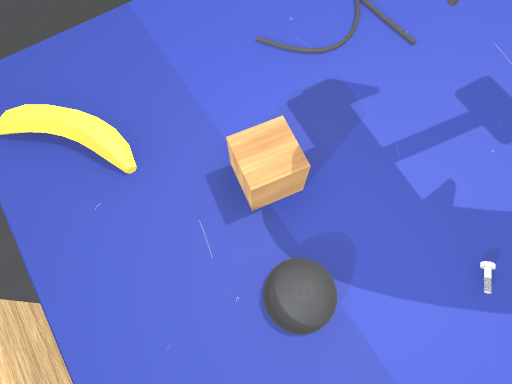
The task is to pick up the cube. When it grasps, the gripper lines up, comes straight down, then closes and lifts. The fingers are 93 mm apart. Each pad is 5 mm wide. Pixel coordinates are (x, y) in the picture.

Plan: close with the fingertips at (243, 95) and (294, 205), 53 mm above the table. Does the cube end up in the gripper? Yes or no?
No
